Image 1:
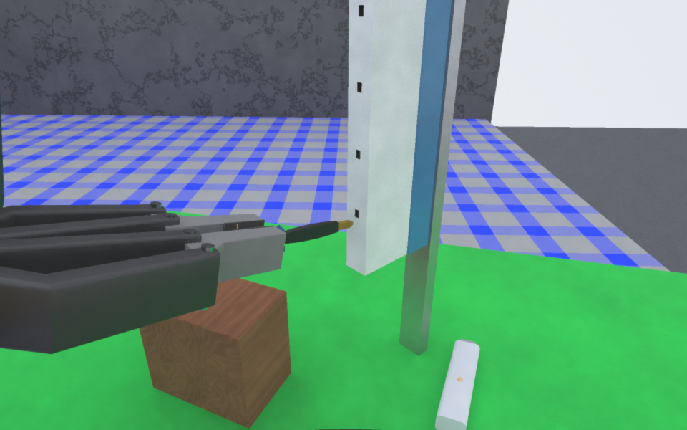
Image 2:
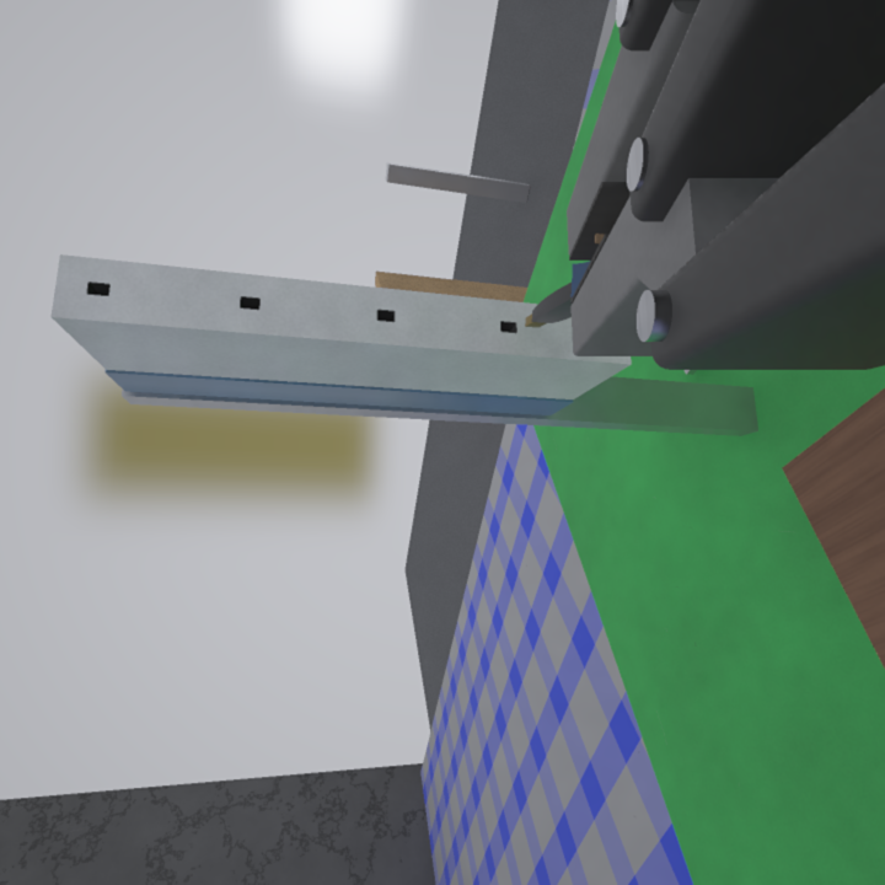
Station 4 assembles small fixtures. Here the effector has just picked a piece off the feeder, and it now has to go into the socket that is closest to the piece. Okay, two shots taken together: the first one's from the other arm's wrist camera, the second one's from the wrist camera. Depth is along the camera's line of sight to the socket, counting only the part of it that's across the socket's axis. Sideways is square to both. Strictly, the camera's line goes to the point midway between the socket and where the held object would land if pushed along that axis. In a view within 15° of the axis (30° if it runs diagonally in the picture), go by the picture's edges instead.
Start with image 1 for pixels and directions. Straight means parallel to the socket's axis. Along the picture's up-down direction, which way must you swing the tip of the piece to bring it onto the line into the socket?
Upward
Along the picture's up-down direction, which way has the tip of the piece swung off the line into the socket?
Downward
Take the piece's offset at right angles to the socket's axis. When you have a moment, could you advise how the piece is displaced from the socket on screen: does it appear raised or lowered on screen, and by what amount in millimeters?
Lowered, 3.6 mm
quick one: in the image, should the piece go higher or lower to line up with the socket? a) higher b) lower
a
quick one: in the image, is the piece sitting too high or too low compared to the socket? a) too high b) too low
b
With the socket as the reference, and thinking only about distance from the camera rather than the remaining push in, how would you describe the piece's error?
Further from the camera than the target
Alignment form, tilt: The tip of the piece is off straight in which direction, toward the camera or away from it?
The tip is off straight by 9.1° toward the camera.
